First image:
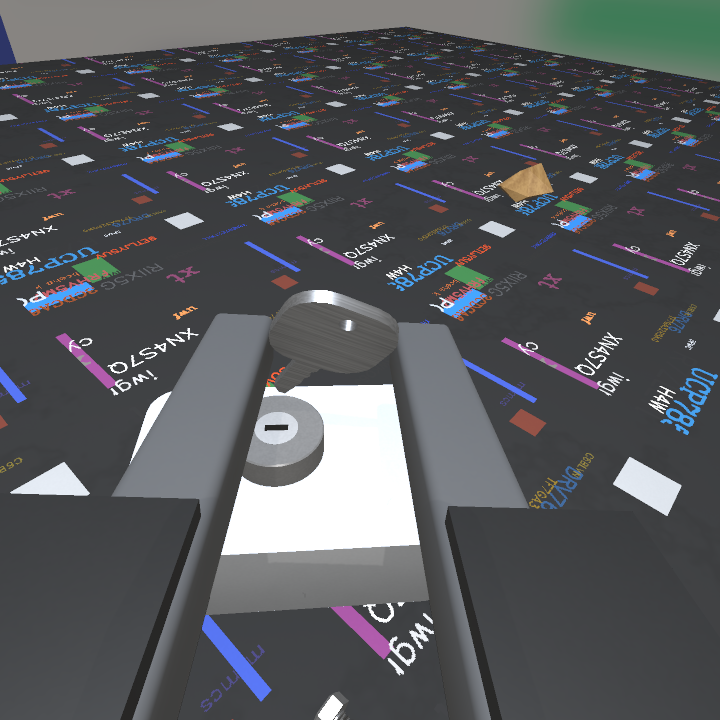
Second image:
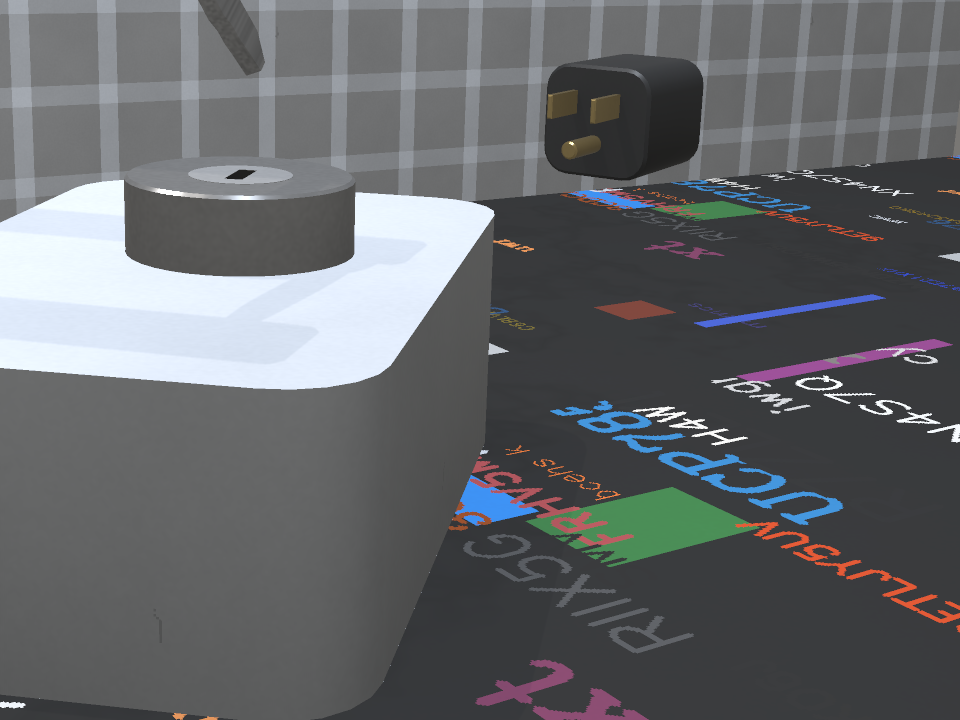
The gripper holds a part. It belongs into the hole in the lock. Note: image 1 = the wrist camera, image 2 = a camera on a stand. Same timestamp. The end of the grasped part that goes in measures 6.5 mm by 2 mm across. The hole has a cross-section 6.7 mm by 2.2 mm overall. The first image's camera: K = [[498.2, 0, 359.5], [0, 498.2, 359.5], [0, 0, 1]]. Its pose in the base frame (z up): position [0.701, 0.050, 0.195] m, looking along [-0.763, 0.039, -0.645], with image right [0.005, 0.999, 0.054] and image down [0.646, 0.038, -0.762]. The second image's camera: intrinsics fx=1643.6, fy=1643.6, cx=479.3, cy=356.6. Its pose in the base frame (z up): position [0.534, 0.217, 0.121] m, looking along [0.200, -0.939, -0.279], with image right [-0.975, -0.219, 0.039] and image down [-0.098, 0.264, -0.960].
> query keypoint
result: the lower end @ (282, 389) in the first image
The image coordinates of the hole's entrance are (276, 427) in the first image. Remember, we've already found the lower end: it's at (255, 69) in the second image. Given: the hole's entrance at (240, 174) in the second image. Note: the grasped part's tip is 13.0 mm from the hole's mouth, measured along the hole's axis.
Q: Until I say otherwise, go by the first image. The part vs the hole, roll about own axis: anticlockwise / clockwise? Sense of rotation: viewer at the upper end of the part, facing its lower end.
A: Clockwise
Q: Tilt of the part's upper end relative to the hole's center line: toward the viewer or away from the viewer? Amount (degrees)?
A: Toward, 26°
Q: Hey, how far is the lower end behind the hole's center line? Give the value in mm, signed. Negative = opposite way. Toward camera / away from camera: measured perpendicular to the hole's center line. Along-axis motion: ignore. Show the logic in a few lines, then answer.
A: The first image: lower end at (282, 389), hole at (276, 427)
The second image: lower end at (255, 69), hole at (240, 174)
Let g be the gap along the axis, d the offset away from the first image's camera, and s the offset to the right in the first image
s ≈ 2.4 mm
In the first image it looks 10.3 mm out along the axis: 0.67 g + 0.74 d - 0.01 s = 10.3
In the second image it looks 12.3 mm out along the axis: 0.98 g - 0.03 d - 0.17 s = 12.3
Solving: g = 13.0 mm, d = 2.2 mm
=> 2.2
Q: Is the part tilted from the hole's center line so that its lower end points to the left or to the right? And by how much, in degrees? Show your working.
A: Lower end at (282, 389)
30 mm back along its center line: (326, 342)
If it were straight, that would be at (276, 297)
The difference has a component of 45.5 px to the right
At about 4.31 px/mm, that's 45.5 / 4.31 = 10.6 mm
Its upper end leans asin(10.6 / 30) = 21° that way, so its lower end points to the left
=> Left, 21°
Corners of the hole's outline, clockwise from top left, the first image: (264, 425), (288, 424), (288, 430), (264, 430)
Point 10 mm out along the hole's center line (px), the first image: (274, 403)
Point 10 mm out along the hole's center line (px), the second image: (240, 91)
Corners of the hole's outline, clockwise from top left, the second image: (223, 178), (239, 169), (257, 170), (242, 180)
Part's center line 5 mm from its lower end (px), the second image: (235, 32)
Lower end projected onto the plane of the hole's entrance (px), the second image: (255, 179)
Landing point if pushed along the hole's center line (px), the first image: (284, 421)
